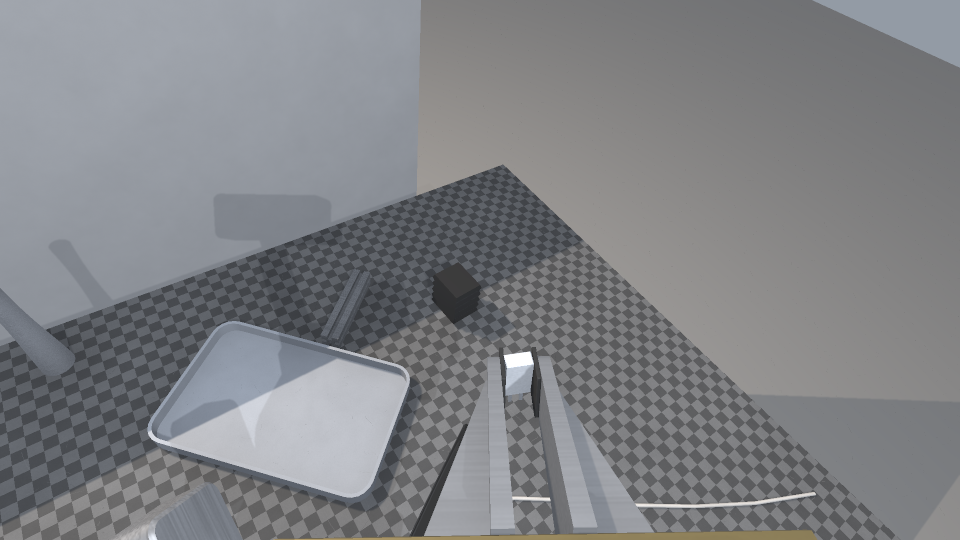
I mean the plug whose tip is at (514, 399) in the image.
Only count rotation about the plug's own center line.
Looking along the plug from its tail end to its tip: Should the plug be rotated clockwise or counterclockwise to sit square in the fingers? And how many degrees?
Clockwise, 9.0 degrees
